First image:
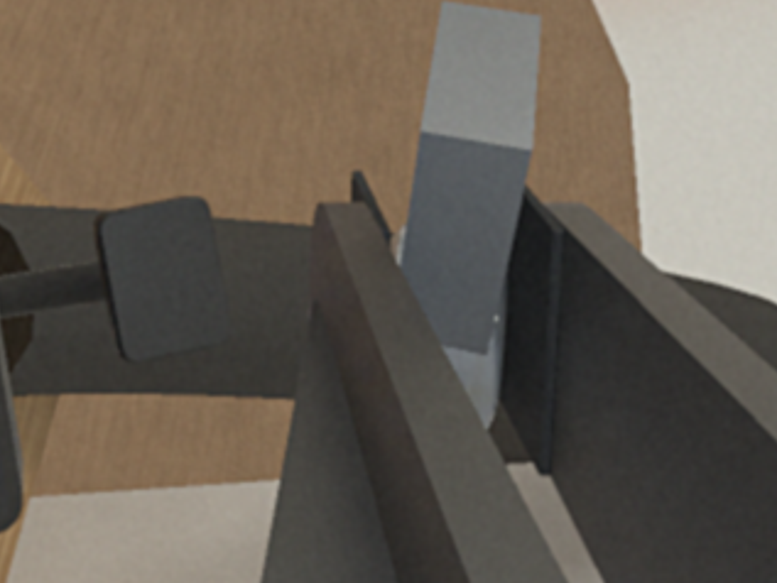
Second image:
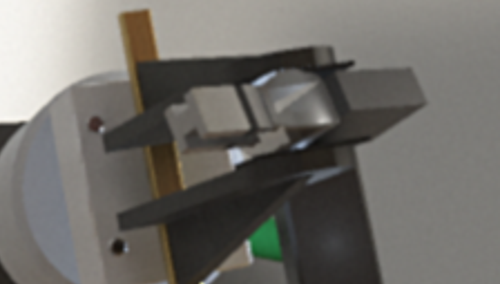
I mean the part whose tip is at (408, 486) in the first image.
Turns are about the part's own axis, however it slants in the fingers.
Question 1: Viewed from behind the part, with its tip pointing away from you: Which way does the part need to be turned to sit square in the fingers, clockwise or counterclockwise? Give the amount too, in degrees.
15° counterclockwise
